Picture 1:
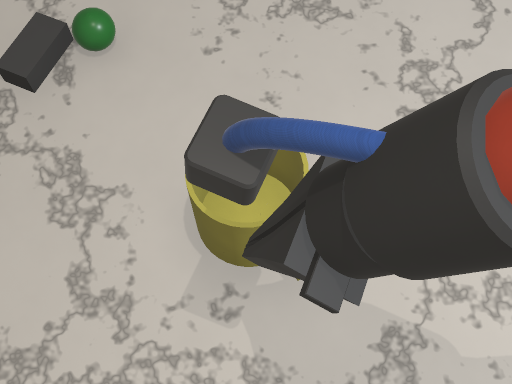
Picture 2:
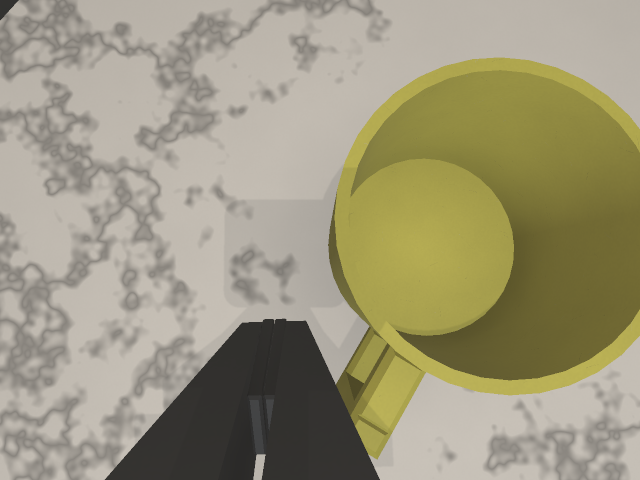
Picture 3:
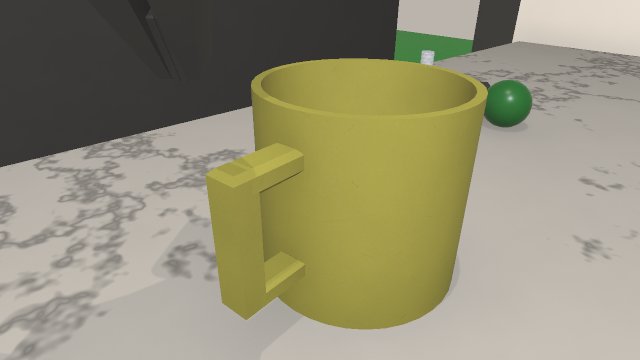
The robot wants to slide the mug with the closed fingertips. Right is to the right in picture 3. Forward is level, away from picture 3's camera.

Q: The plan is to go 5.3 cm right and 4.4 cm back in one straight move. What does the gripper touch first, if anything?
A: Nothing
